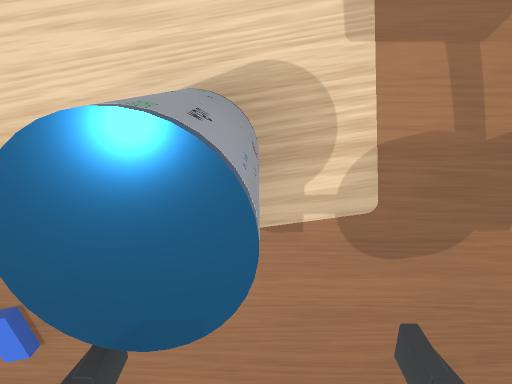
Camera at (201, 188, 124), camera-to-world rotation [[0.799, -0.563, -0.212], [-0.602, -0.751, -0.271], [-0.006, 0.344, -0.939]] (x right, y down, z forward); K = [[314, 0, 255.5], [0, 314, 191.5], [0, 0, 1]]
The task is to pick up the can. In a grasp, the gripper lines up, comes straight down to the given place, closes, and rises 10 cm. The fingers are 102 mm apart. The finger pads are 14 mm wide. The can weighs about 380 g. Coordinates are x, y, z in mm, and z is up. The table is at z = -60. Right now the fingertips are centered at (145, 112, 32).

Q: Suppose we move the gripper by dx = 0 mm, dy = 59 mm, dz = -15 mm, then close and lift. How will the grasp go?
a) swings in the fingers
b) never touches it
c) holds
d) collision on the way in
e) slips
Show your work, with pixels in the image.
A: Open fingertips: (28, 209) and (303, 207)
Their height above the table: 77 mm
Way in: clear.
The fingers overlap it by 33 mm from their tips.
Width at the pads: 73 mm
Once gripped, the pads press on it head-on.
Weight: about 380 g
Center of mass: (173, 182), 3 mm horizontally from the middle of where it's gripped
The pads can hold that.
Answer: c
